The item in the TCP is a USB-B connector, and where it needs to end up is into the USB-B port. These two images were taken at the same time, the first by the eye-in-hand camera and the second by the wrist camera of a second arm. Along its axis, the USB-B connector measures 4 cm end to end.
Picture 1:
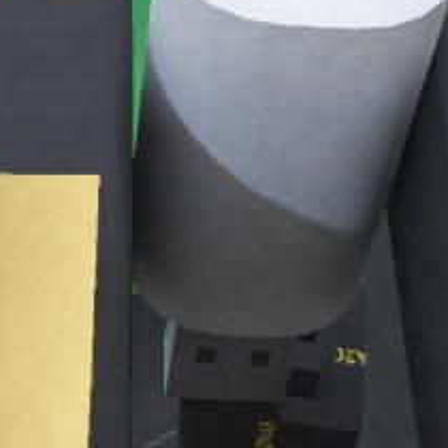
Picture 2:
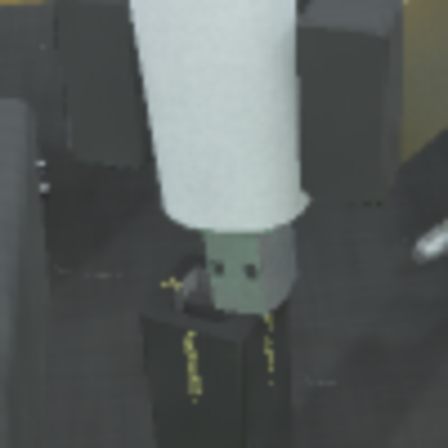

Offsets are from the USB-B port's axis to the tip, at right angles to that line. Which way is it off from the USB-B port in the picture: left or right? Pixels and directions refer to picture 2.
Right
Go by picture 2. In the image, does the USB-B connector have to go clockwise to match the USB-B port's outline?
Yes.
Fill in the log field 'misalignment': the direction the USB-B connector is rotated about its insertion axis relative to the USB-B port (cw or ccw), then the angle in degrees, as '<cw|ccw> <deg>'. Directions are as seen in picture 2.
ccw 8
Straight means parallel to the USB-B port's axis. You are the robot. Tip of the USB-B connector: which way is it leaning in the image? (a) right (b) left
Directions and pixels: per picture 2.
a
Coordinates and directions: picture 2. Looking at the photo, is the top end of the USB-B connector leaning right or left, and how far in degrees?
Left, 3°
